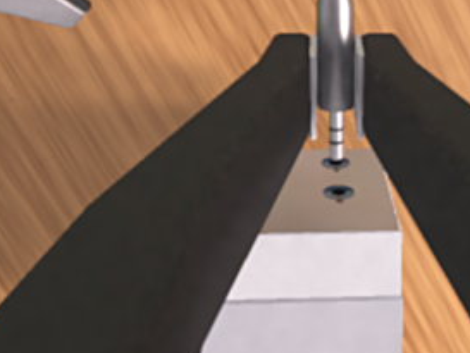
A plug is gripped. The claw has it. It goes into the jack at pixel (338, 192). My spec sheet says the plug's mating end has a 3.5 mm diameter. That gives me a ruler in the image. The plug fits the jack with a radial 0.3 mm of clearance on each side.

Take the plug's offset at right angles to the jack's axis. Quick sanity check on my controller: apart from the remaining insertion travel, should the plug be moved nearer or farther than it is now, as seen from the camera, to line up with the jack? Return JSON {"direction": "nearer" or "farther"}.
{"direction": "farther"}
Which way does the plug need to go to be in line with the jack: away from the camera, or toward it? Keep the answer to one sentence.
It needs to go away from the camera.
